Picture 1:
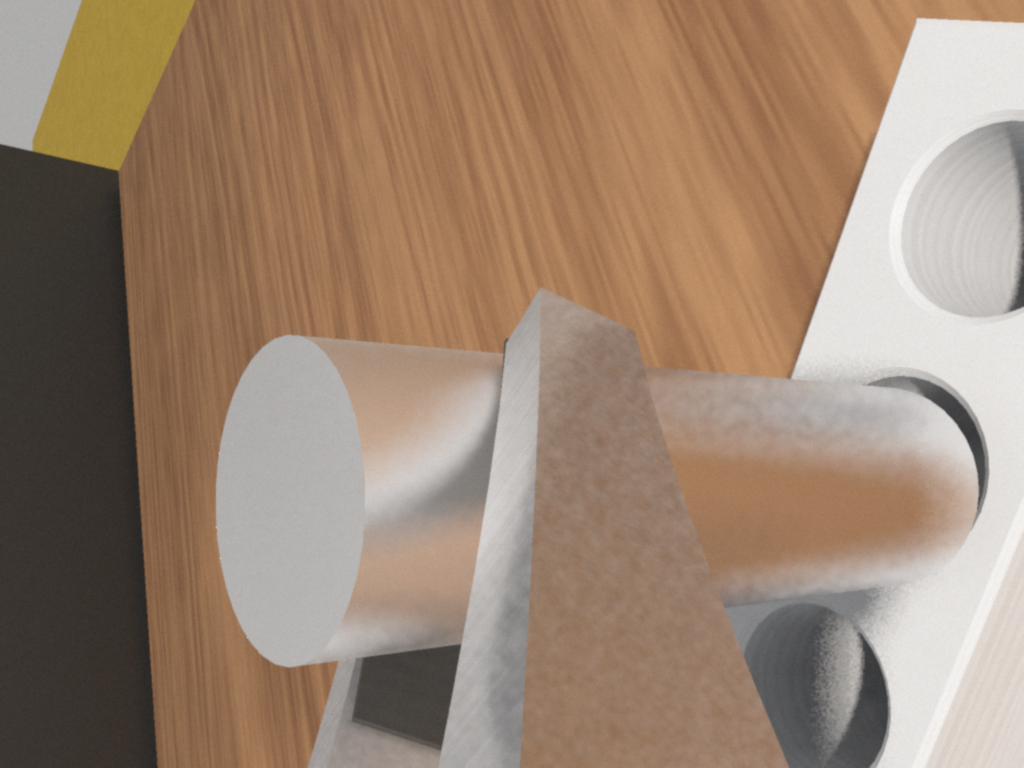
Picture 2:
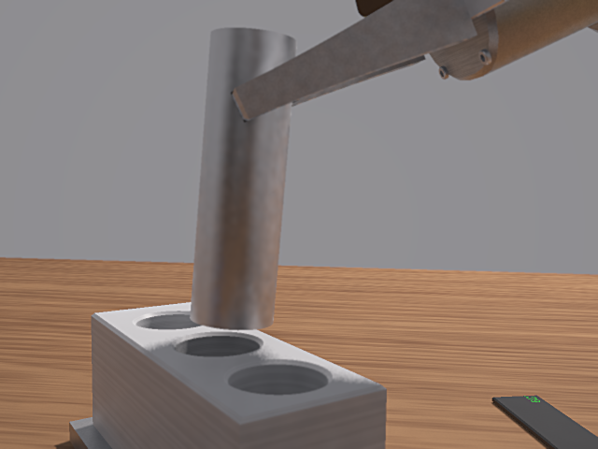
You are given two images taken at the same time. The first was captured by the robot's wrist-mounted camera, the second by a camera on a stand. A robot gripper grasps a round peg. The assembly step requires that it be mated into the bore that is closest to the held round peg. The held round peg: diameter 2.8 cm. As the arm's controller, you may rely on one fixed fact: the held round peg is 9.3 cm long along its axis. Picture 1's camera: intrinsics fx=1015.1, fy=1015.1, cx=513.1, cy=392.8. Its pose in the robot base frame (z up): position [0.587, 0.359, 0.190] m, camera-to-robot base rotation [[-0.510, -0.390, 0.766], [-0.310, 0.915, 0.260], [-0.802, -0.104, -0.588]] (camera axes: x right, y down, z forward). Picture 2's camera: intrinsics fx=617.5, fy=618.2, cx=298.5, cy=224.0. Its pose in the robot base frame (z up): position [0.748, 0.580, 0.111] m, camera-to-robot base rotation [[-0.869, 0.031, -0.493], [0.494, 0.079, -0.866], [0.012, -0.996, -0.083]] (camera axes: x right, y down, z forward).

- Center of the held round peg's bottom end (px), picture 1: (882, 485)
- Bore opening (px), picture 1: (889, 468)
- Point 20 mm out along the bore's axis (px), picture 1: (805, 459)
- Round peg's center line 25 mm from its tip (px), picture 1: (773, 487)
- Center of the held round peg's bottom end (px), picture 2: (231, 319)
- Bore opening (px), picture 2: (217, 343)
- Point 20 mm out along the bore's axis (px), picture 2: (217, 284)
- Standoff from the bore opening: 8 mm
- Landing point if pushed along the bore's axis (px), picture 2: (231, 342)
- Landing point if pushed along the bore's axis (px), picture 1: (913, 488)
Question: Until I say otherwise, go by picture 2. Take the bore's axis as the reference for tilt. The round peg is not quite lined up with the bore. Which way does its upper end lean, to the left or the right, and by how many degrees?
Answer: To the right, 4°
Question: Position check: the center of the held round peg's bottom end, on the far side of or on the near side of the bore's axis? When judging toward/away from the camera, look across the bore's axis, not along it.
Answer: Far side
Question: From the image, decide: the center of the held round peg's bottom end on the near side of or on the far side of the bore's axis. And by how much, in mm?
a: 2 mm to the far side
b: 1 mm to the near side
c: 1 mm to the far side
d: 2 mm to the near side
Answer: c
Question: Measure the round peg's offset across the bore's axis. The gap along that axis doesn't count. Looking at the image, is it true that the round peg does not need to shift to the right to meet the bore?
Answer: Yes
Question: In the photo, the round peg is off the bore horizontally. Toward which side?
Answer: The right side
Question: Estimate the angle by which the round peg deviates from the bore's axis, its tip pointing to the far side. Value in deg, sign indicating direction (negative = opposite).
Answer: 1
